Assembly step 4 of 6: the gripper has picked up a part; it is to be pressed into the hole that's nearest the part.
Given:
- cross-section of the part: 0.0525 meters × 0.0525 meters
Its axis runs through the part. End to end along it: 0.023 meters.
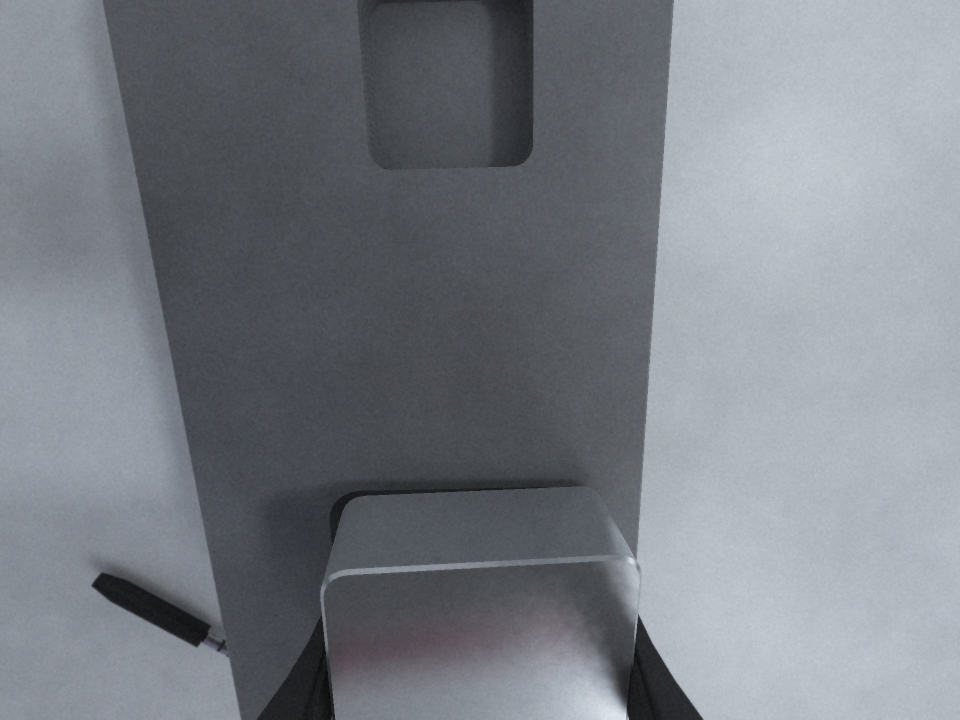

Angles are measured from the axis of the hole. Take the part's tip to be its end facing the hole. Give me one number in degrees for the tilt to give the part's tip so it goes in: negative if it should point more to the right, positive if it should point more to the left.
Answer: -5°
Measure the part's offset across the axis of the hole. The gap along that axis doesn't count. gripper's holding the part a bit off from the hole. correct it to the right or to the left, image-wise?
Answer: to the left
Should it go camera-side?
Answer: No.
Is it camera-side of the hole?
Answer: Yes.
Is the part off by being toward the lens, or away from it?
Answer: Toward the lens, 5.6 mm.
